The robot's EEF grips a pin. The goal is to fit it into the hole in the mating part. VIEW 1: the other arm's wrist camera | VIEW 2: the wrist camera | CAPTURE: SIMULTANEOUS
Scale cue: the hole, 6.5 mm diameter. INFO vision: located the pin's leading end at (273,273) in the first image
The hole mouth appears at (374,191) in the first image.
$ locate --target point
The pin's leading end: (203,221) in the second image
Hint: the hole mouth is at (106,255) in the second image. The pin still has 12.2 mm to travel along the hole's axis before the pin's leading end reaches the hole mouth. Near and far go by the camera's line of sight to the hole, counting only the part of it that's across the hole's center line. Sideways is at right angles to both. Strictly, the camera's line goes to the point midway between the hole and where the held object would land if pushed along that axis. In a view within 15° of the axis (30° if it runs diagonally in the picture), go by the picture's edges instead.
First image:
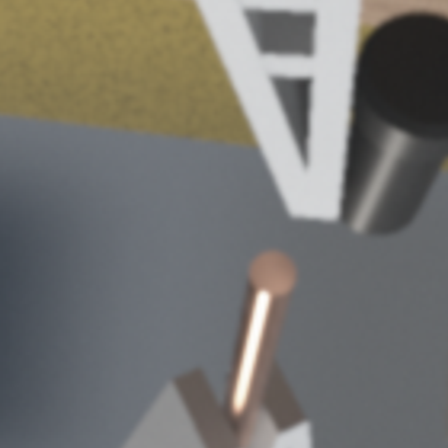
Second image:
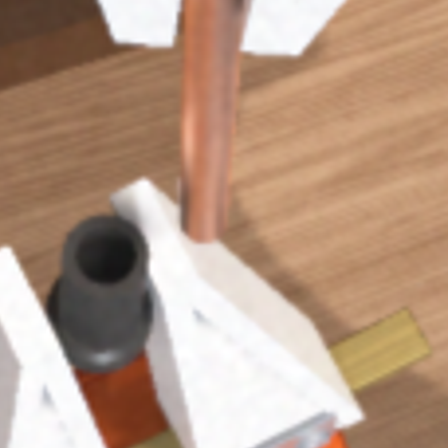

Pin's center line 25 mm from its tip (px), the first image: (255,349)
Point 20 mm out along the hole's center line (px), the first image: (338,270)
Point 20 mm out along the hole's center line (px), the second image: (114,187)
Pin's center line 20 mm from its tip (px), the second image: (207,143)
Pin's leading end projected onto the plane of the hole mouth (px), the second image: (193,261)
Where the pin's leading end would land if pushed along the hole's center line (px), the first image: (290,224)
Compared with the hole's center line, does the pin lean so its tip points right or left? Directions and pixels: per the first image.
Left
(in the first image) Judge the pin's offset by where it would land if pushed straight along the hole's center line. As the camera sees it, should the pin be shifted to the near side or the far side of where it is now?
the far side
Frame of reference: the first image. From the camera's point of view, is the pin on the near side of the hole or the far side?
The near side.
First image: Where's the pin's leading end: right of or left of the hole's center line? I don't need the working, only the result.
Left
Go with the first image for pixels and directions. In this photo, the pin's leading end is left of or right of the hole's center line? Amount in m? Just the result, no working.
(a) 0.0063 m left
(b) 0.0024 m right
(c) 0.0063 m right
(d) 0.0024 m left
a
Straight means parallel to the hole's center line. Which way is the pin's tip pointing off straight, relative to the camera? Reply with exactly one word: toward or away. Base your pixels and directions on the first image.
toward
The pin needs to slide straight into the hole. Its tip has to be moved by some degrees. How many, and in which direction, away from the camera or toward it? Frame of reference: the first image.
3 degrees, away from the camera.
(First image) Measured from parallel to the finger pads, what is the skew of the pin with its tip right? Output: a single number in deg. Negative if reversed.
-4
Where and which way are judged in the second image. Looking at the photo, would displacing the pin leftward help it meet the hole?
Yes
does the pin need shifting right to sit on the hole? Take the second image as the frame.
no
